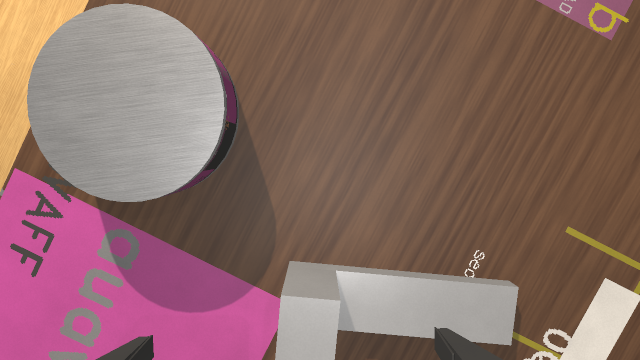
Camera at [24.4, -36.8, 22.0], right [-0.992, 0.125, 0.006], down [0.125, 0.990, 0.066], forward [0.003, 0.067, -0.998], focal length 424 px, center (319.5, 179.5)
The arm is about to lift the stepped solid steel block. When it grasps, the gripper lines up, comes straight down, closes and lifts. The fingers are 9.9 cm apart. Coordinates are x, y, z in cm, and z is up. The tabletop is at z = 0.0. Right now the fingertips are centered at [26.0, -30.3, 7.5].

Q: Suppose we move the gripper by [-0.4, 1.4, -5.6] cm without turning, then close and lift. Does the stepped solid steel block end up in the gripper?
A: Yes.
